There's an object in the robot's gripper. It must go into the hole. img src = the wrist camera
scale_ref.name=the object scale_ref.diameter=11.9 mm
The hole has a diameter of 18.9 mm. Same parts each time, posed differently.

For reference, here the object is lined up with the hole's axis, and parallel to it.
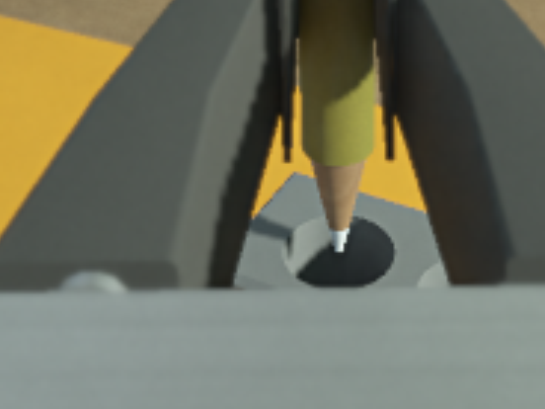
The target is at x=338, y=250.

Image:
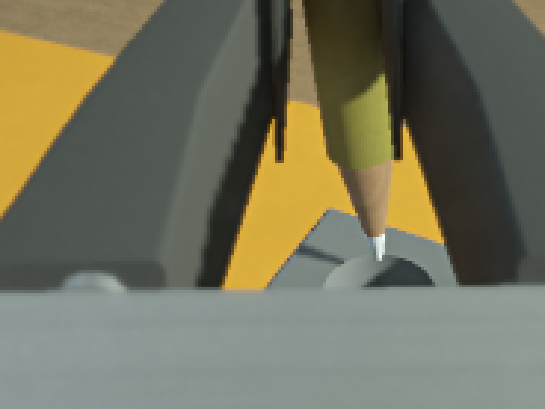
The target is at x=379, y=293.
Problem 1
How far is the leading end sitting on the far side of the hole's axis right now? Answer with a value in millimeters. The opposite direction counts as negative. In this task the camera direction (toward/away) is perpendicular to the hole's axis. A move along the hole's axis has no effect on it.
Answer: 4.6
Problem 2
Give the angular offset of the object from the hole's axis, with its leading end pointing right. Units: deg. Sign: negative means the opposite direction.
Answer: 7
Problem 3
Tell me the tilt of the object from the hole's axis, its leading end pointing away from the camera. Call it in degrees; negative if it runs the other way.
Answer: -2
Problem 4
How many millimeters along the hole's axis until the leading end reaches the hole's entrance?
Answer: 3.3 mm

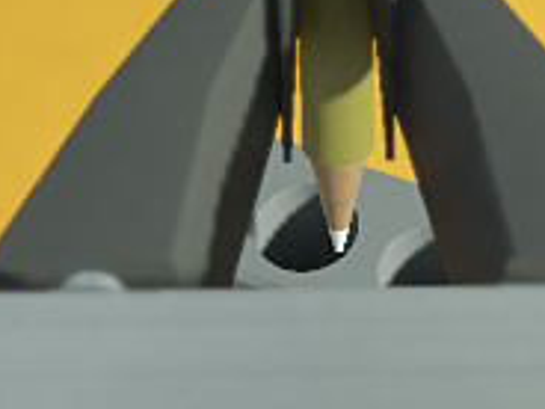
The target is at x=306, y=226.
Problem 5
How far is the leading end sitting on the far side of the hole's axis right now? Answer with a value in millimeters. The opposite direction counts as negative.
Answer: -9.1
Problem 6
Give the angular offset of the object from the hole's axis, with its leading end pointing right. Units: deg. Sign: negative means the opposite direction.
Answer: -6
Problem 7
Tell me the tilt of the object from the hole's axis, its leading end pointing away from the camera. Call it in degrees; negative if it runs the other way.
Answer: -13
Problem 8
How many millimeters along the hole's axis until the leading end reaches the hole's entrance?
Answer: 4.0 mm

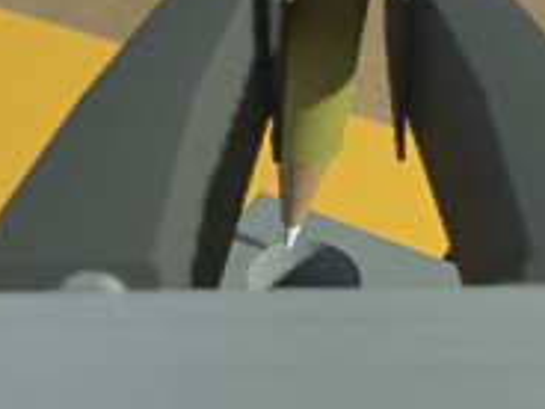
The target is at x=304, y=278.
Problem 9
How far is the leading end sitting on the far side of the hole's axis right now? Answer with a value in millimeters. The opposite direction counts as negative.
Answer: 5.1
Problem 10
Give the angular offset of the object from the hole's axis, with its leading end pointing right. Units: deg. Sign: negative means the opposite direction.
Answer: -6
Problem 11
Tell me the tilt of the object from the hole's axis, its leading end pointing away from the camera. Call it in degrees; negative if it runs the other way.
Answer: 0
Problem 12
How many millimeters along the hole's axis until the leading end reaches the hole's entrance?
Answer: 2.1 mm

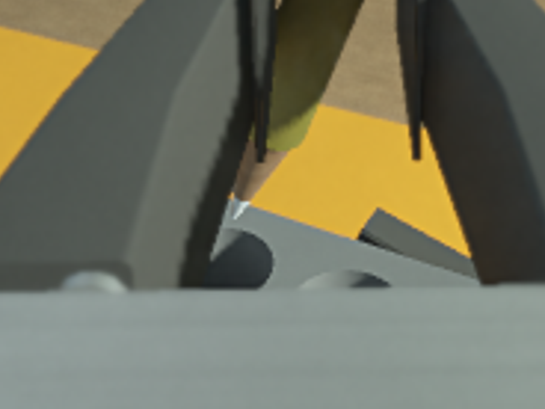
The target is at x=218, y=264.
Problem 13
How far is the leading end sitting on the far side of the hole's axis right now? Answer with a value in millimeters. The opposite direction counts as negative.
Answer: 4.4
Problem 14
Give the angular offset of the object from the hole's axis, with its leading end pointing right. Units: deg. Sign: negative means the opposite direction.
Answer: -19
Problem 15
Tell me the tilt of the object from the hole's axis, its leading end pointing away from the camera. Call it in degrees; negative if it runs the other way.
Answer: 9
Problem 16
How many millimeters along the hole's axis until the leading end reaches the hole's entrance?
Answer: 6.2 mm

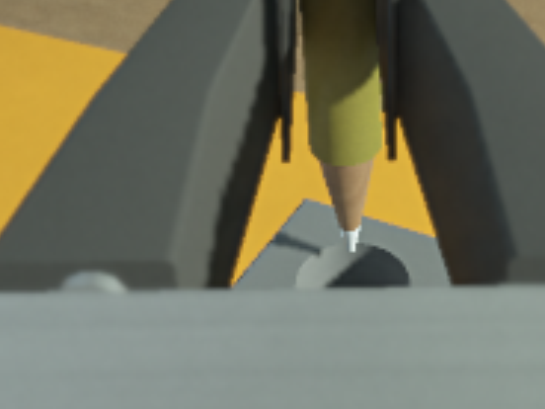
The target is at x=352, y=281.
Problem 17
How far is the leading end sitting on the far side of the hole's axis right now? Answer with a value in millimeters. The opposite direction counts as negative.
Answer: 4.9
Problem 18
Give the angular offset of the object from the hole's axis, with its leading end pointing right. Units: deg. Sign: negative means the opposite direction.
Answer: 1
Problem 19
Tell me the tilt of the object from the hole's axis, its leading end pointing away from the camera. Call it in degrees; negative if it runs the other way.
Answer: 0
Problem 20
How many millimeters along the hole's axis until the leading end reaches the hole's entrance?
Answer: 2.3 mm

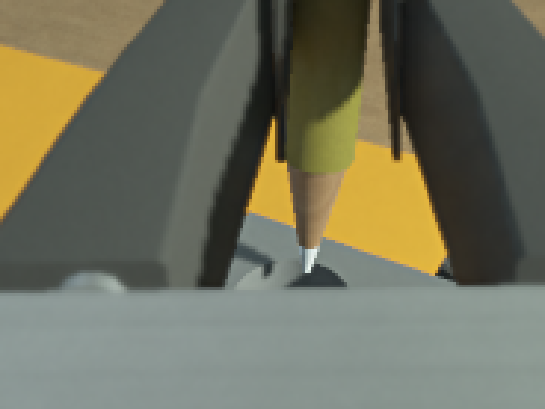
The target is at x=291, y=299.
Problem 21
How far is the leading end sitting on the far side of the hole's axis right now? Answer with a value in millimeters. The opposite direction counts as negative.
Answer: 5.1
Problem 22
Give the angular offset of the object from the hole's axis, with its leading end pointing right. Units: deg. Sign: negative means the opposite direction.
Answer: -5
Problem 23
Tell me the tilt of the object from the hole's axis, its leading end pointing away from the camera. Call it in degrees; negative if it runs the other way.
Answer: -5
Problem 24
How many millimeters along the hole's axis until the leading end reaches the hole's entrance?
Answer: 1.2 mm

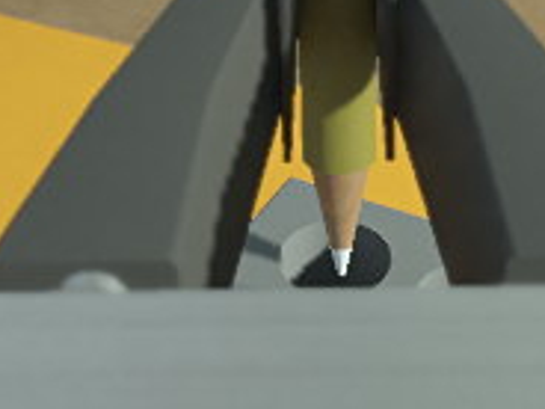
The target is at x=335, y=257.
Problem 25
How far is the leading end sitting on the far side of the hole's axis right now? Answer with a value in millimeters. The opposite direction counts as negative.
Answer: -4.9
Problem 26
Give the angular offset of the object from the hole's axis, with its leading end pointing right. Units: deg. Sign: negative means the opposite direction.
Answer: 0
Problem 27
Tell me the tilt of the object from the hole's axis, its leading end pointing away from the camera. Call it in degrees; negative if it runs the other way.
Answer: -7
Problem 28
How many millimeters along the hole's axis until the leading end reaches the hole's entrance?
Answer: 0.9 mm
